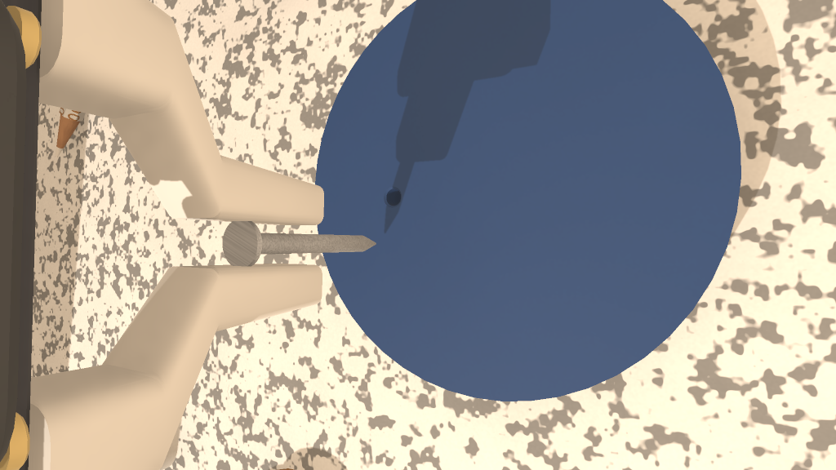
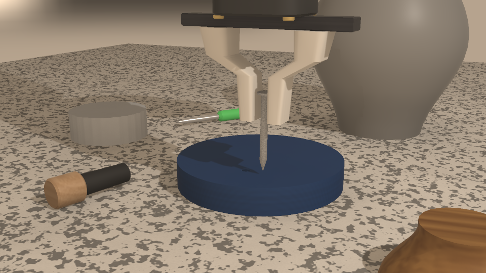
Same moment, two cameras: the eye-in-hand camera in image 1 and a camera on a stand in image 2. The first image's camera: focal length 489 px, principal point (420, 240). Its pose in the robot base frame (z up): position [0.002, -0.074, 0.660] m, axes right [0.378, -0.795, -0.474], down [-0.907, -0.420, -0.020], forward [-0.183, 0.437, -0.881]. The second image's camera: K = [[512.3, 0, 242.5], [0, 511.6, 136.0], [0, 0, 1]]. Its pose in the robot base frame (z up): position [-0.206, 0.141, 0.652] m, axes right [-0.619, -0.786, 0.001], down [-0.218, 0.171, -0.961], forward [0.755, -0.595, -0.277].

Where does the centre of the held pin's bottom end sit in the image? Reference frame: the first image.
(375, 243)
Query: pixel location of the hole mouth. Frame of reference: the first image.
(392, 197)
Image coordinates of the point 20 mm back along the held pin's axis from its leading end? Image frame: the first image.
(319, 243)
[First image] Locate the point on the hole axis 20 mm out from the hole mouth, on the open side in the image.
(339, 187)
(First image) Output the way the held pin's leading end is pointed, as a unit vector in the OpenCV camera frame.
[0.47, 0.01, 0.88]
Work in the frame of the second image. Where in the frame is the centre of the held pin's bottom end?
(262, 170)
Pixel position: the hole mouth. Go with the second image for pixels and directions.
(245, 169)
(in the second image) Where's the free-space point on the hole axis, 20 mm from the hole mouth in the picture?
(245, 132)
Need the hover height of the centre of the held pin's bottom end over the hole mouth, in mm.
2.7
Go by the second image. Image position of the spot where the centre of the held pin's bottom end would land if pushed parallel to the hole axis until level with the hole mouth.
(262, 175)
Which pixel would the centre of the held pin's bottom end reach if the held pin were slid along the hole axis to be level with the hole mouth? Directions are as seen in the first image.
(381, 243)
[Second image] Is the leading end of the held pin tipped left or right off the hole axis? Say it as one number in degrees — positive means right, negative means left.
-1
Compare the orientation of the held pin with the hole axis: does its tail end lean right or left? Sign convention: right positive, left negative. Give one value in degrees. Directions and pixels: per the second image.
+1
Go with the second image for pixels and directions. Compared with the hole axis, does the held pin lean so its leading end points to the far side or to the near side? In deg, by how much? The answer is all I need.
0 degrees
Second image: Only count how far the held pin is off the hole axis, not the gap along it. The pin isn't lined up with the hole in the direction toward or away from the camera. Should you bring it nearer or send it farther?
Farther
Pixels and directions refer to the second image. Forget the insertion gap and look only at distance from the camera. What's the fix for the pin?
Move it away from the camera.
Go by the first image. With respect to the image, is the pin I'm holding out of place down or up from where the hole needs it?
down
